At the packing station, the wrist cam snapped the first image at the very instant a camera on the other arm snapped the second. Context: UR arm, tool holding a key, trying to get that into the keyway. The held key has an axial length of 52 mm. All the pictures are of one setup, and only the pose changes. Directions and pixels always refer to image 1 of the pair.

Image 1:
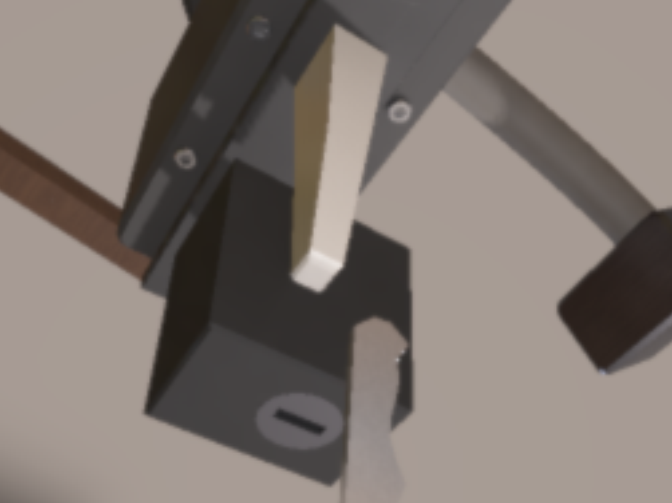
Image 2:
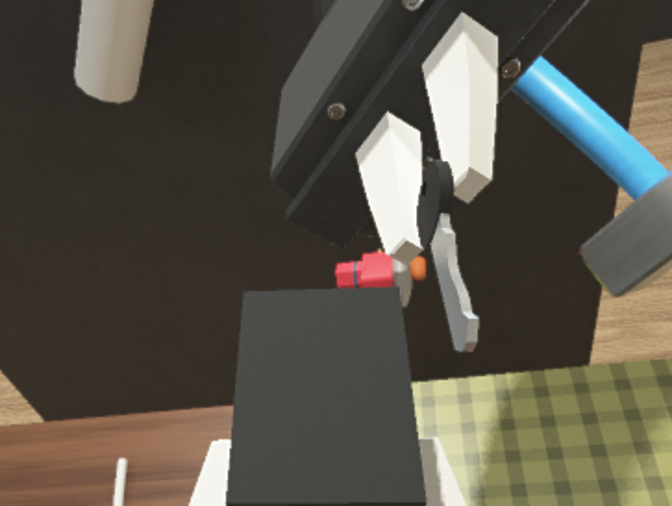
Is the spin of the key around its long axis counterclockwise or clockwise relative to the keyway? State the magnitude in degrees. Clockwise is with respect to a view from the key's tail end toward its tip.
8° counterclockwise

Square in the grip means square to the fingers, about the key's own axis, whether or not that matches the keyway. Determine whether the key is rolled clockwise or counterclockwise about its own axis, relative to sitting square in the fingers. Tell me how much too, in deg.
26° clockwise

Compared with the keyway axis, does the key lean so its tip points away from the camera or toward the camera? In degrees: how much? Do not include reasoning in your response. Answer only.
1° toward
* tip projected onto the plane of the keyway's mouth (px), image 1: (379, 323)
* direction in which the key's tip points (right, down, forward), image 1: [0.07, -0.82, 0.56]

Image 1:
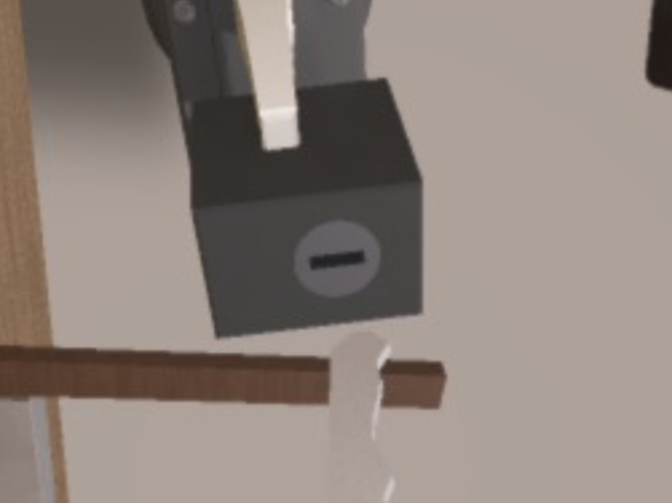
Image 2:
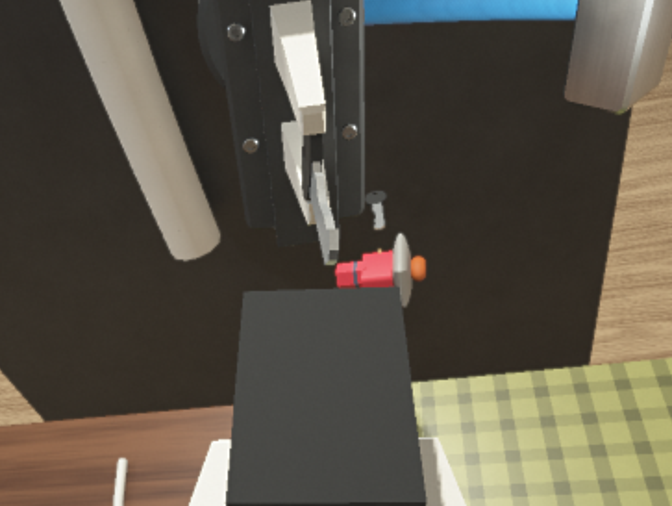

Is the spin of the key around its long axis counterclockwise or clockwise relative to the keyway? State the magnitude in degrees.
6° counterclockwise

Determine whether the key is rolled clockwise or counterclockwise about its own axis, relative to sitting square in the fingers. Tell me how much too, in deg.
8° counterclockwise

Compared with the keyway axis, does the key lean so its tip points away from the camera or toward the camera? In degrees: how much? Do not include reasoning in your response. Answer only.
5° toward
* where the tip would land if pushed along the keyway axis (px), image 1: (342, 249)
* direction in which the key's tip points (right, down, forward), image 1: [0.03, -0.79, 0.62]

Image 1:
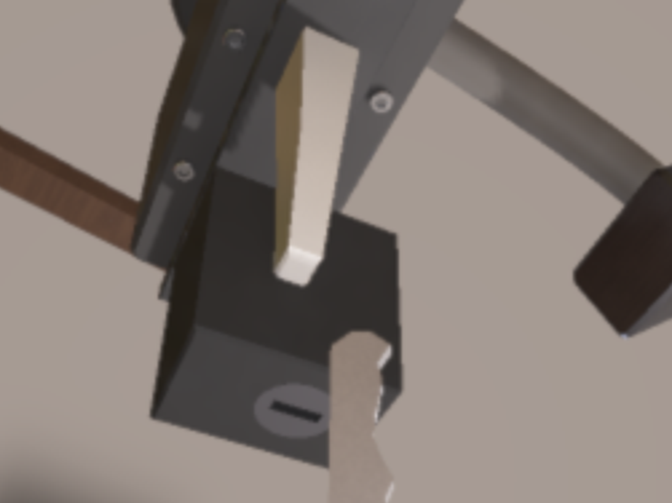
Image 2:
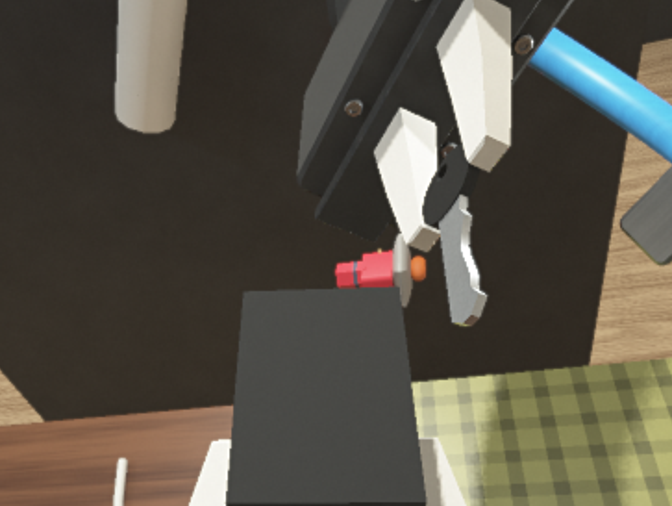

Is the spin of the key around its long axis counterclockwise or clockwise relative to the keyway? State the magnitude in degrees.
27° counterclockwise

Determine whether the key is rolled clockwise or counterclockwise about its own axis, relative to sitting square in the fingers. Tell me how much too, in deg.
0°

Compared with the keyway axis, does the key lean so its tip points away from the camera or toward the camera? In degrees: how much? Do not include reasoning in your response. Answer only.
3° away
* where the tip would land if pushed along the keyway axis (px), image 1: (360, 307)
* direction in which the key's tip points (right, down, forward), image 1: [0.03, -0.79, 0.62]
